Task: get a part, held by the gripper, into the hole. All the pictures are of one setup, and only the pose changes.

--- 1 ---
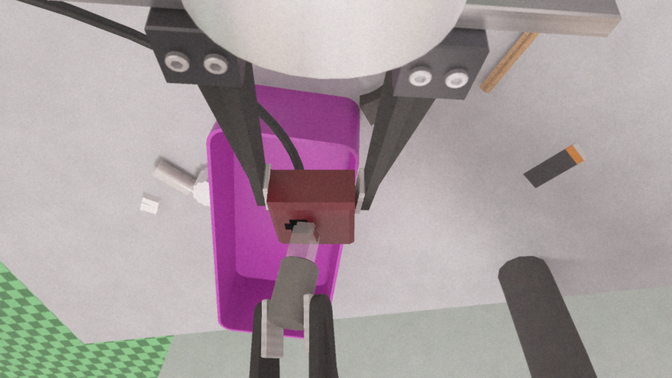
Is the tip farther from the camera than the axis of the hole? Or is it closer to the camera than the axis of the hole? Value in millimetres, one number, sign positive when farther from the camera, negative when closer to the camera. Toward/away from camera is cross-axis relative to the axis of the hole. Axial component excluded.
-0.6
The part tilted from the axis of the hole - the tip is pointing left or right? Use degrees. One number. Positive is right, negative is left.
9
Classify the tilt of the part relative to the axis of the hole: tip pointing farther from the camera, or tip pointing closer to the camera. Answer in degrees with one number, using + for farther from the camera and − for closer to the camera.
-1
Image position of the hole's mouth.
[299, 226]
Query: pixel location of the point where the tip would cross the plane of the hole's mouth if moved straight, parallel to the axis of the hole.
[309, 226]
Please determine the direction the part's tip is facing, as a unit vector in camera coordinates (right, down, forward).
[0.18, -0.84, 0.52]

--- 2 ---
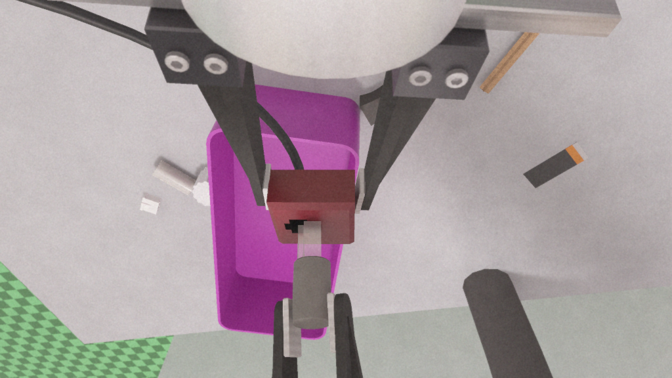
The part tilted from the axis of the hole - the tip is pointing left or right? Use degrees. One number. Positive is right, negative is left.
-2
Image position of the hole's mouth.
[299, 226]
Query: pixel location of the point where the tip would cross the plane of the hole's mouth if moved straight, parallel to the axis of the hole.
[312, 226]
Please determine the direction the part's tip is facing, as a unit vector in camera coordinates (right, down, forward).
[-0.02, -0.85, 0.52]

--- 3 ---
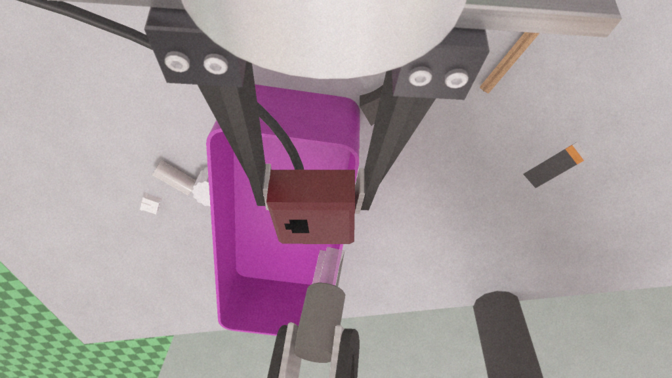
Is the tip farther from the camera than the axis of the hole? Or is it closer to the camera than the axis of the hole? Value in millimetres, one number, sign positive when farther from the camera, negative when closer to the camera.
-1.4
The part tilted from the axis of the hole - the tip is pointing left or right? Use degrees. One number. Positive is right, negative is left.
9
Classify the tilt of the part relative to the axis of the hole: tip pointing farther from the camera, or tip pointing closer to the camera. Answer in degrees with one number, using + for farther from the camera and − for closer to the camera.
6
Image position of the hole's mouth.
[299, 226]
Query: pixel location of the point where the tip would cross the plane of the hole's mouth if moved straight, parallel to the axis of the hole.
[334, 226]
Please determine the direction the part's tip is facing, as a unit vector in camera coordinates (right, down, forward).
[0.17, -0.77, 0.61]

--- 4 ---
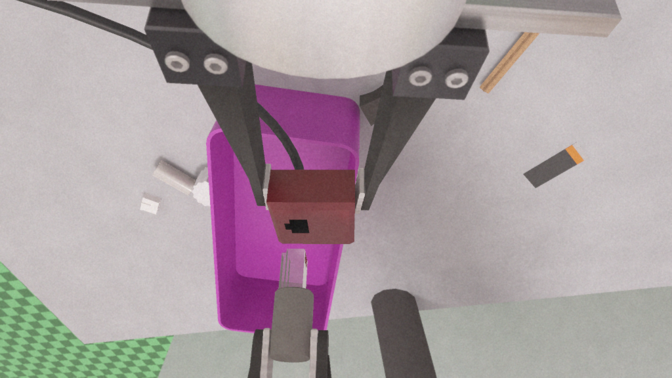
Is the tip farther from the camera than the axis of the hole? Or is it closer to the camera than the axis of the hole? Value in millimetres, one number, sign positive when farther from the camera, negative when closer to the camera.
0.0
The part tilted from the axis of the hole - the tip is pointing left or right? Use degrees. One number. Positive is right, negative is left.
0
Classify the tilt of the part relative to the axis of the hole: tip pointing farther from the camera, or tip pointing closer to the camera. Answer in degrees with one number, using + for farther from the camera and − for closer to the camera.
0
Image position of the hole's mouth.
[299, 226]
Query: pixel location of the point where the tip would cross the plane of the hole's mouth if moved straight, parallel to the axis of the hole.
[299, 226]
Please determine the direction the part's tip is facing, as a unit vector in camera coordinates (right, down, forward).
[0.01, -0.85, 0.52]

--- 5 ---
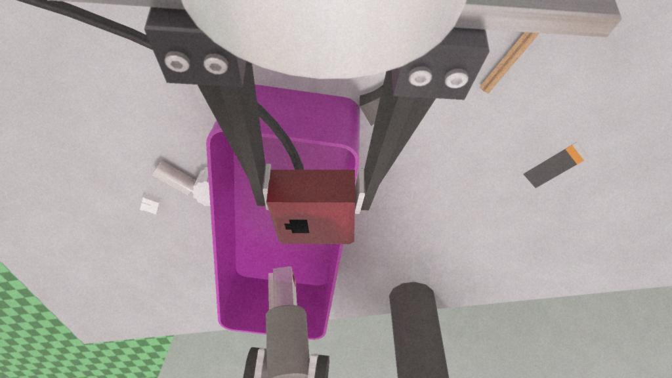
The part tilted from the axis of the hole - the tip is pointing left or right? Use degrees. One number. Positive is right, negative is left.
-7
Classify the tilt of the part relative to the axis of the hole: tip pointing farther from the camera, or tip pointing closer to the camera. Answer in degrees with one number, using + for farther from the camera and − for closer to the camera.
6
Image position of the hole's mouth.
[299, 226]
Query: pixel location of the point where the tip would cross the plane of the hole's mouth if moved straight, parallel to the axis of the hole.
[288, 226]
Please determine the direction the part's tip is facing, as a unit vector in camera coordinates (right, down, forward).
[-0.12, -0.80, 0.59]

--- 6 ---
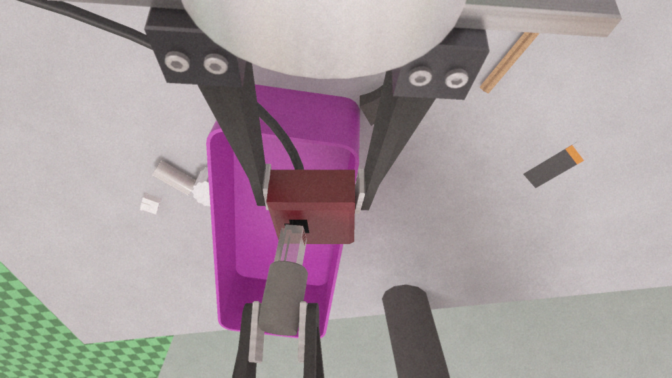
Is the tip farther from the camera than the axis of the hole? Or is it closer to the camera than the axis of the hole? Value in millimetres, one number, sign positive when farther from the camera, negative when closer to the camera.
-2.4
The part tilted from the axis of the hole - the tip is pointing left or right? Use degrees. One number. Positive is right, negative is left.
6
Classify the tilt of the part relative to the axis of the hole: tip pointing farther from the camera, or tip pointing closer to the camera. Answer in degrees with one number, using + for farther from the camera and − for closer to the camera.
-2
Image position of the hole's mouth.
[299, 226]
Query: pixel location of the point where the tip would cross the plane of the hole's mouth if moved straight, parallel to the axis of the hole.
[297, 223]
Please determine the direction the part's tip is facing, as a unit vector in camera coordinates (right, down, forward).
[0.12, -0.85, 0.51]

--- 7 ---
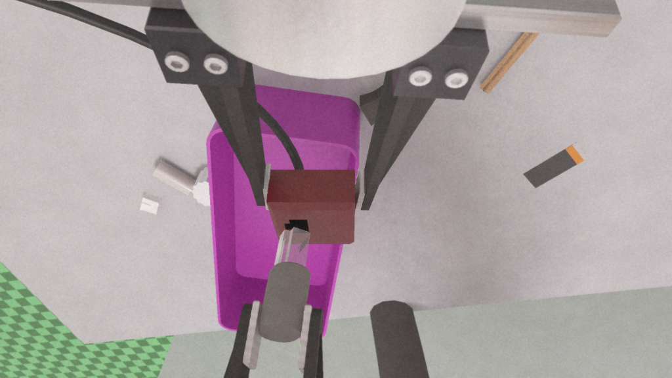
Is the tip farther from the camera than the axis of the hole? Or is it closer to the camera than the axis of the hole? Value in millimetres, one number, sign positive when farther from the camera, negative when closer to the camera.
-5.1
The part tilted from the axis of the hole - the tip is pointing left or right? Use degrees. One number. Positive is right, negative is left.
5
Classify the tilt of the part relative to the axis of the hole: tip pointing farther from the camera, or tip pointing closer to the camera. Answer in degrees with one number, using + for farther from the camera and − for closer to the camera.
8
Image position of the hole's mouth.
[299, 226]
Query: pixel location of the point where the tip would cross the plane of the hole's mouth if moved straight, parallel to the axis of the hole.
[297, 220]
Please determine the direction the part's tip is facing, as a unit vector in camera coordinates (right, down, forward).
[0.08, -0.77, 0.64]

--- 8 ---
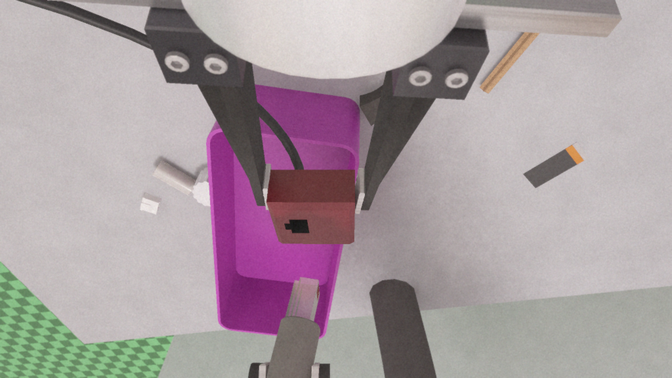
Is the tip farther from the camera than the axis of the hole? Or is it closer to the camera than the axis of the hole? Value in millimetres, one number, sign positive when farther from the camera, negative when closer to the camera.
-0.6
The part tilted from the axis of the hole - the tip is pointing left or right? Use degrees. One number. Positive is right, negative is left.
9
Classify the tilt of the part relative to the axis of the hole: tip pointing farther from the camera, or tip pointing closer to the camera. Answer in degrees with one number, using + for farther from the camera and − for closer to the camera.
5
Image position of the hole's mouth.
[299, 226]
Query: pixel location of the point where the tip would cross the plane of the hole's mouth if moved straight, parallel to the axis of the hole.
[313, 226]
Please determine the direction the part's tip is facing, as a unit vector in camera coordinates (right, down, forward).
[0.17, -0.78, 0.61]
